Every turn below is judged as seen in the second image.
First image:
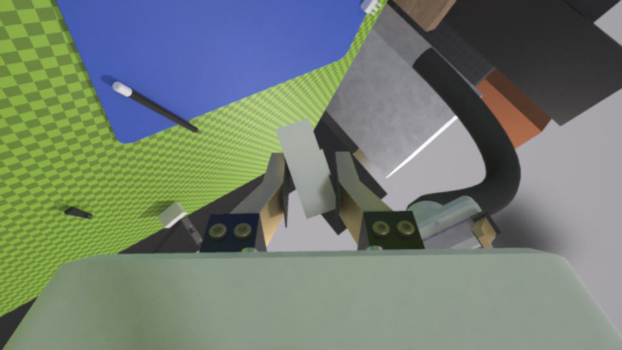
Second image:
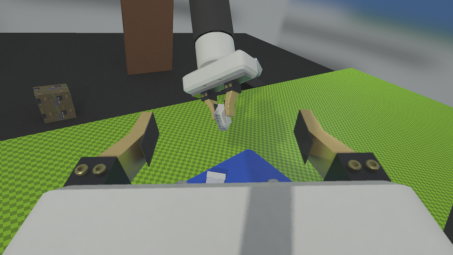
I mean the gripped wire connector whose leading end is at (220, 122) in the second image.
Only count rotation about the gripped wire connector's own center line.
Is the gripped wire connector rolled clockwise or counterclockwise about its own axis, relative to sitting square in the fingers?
Clockwise
